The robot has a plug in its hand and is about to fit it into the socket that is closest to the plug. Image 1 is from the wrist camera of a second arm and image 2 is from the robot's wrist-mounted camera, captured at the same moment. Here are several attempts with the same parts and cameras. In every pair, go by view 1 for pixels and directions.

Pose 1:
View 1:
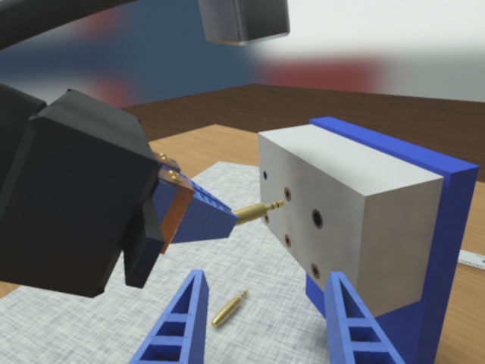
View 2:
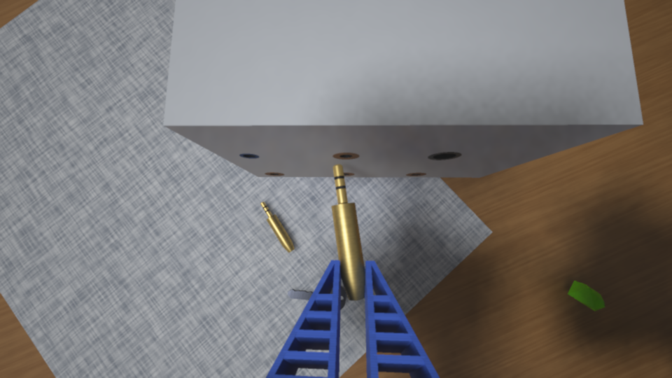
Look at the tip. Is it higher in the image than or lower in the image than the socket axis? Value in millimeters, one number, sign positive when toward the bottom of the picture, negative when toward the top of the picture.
4.5

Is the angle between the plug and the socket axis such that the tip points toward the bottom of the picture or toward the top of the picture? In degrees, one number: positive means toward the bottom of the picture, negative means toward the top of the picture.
-4
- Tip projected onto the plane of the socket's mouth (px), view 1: [285, 202]

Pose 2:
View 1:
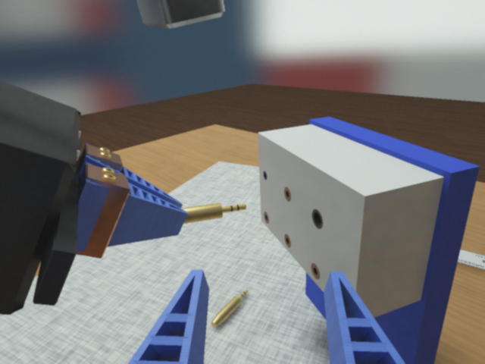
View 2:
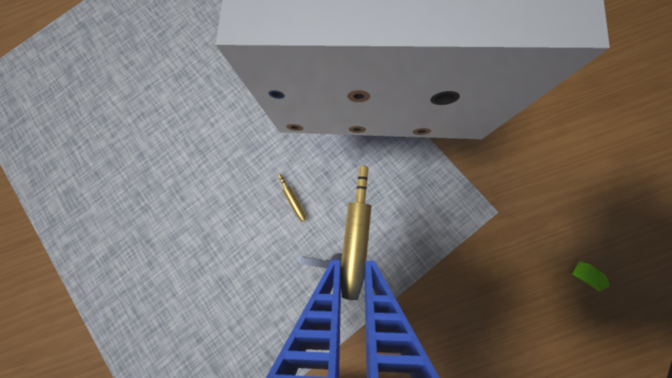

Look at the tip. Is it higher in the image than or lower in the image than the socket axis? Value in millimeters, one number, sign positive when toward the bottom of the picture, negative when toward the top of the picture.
1.7

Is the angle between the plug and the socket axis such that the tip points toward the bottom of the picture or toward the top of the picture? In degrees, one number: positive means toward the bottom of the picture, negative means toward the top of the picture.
4
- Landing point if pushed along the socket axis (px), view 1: [290, 196]

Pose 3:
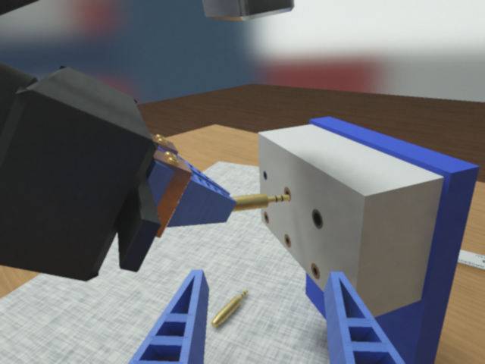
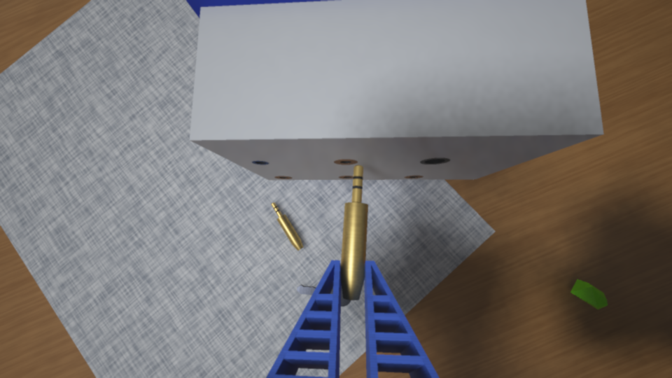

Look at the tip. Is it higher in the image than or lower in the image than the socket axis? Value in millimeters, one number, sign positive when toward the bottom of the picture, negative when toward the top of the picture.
2.1

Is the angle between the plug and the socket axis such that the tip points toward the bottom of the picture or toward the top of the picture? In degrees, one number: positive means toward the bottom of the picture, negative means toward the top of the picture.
5
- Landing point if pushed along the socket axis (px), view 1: [291, 197]
